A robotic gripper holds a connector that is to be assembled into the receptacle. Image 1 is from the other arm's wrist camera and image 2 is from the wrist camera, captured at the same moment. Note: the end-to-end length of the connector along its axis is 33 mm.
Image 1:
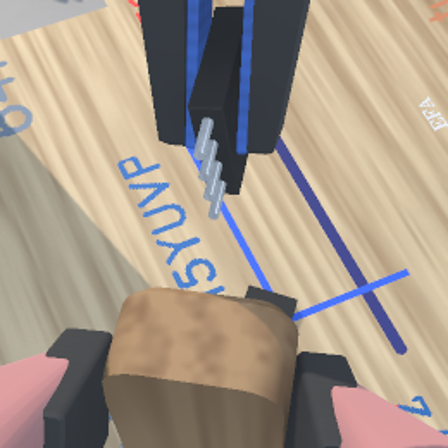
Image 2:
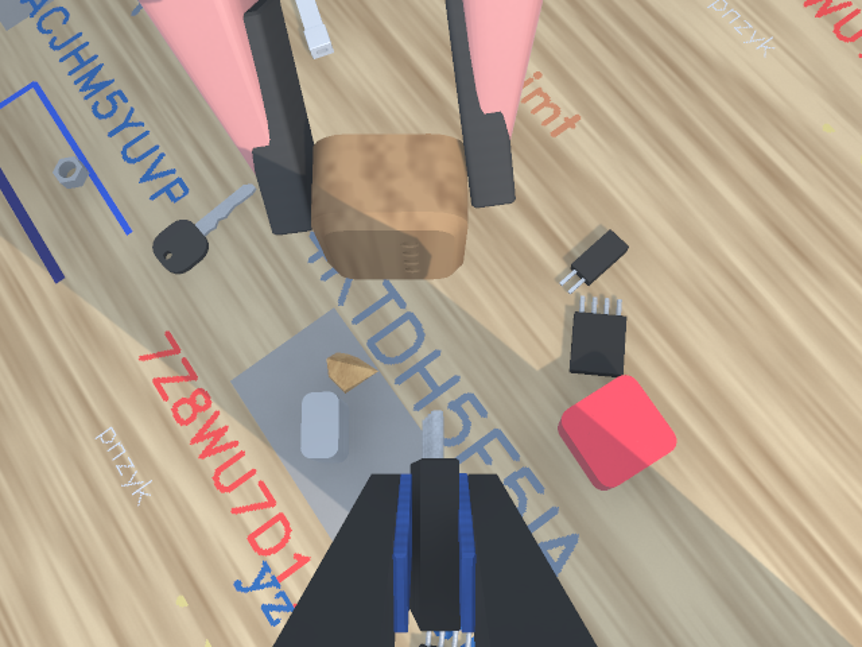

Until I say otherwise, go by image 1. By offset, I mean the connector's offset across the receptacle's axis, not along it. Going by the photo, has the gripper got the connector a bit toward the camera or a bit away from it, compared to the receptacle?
A bit toward the camera, 2.4 mm.

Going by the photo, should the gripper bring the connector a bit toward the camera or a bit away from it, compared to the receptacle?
A bit away from the camera, 2.4 mm.

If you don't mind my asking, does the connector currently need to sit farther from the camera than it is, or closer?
farther

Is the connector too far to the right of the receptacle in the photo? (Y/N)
N

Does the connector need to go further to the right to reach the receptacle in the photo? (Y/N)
Y

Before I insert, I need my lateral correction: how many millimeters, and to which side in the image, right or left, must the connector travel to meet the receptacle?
4.4 mm, right
